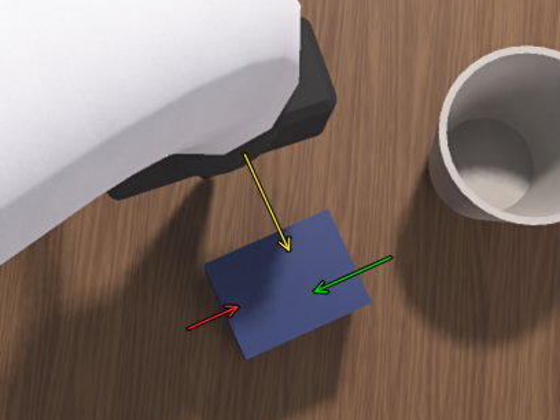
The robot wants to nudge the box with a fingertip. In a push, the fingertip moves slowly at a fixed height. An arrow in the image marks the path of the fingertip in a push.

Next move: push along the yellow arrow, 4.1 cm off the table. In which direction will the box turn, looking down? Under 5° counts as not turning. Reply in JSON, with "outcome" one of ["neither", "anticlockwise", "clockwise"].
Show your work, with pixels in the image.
The push goes from (244, 153) to (288, 249).
In the image, it goes mostly down.
The center of mass is at (283, 287).
The push's line passes right of the center of mass.
Pushing down, right of the center of mass, turns it clockwise.
Answer: {"outcome": "clockwise"}
